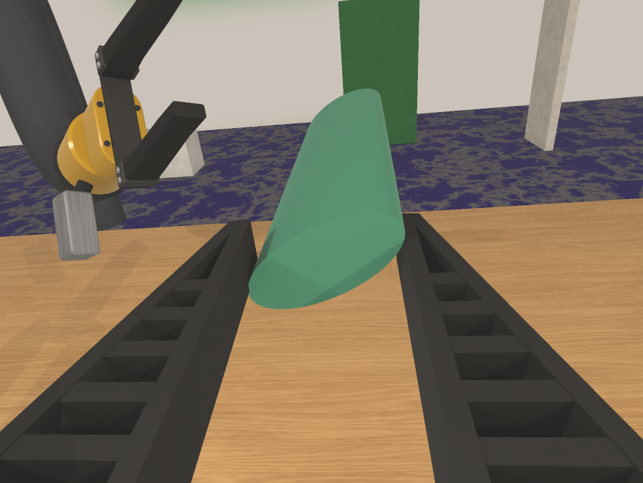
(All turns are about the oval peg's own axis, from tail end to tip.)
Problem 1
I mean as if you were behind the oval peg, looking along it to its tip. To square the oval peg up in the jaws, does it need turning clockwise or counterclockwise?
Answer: clockwise
